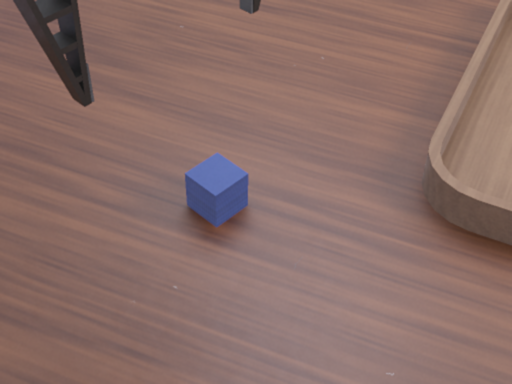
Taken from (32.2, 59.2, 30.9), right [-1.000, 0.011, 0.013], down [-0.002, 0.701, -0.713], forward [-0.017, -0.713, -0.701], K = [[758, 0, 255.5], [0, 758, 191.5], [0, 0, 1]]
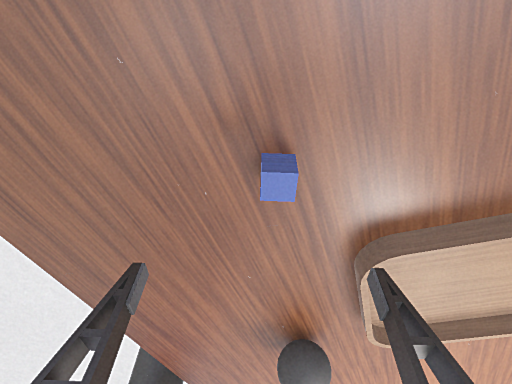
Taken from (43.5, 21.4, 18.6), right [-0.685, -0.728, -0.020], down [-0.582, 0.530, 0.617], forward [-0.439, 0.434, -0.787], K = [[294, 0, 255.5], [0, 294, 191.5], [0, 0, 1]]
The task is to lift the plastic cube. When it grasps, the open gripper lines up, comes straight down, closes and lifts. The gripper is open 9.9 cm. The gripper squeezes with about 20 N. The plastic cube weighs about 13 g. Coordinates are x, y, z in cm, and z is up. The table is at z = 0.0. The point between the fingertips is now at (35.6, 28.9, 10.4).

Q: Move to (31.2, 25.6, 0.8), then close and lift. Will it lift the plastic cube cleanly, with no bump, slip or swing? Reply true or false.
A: false

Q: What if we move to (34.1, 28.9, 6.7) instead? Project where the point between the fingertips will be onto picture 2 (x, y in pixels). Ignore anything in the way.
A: (275, 228)

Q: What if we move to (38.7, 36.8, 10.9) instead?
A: (101, 314)

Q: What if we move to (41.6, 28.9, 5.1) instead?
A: (177, 126)

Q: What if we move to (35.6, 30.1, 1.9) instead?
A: (246, 176)
